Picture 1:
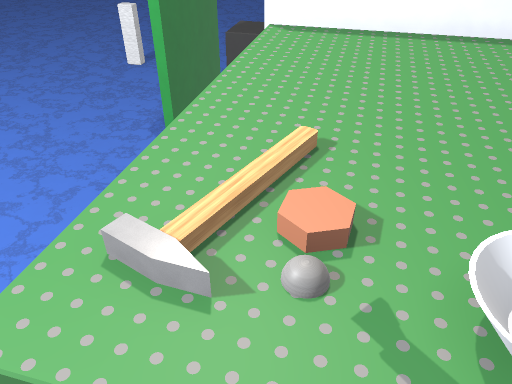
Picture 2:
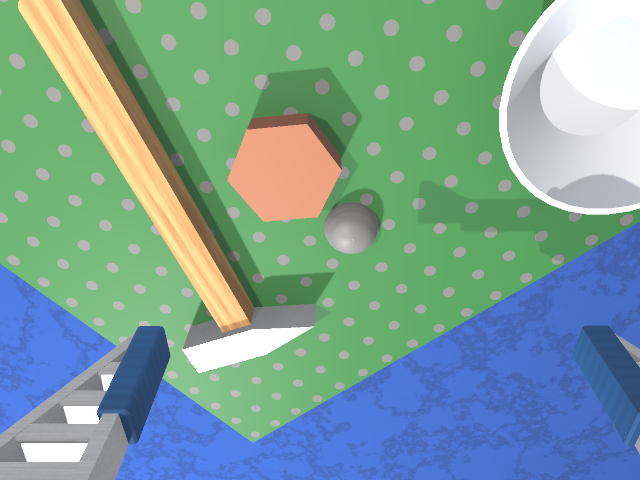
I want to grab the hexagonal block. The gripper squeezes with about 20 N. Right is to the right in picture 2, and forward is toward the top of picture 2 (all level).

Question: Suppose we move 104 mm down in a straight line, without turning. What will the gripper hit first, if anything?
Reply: Nothing
